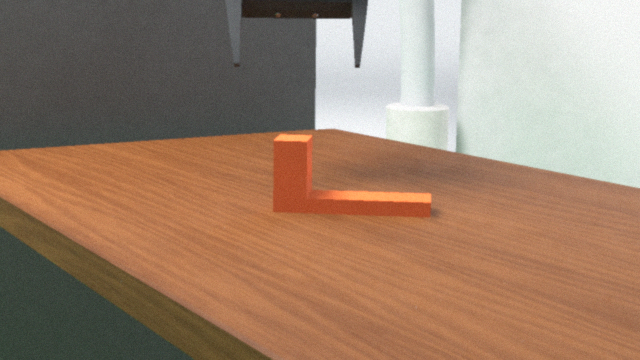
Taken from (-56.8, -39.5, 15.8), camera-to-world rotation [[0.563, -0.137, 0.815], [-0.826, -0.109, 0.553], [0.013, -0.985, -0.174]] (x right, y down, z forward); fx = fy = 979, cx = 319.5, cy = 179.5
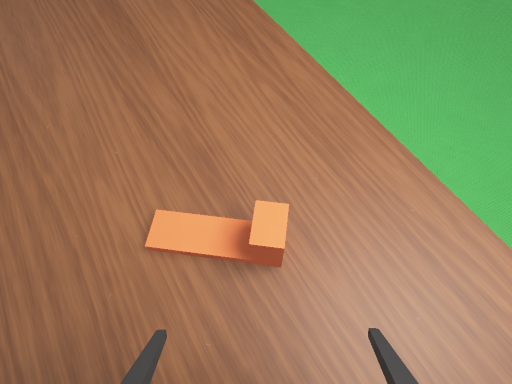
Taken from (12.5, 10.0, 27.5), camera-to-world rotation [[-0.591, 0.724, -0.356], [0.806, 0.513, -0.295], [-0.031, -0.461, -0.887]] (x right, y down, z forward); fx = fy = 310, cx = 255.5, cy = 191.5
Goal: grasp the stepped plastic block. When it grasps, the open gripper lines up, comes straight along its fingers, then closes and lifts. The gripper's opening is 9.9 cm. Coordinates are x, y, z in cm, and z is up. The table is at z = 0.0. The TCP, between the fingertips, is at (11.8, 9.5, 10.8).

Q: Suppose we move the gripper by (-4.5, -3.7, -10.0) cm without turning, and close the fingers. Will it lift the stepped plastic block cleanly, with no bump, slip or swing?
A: No
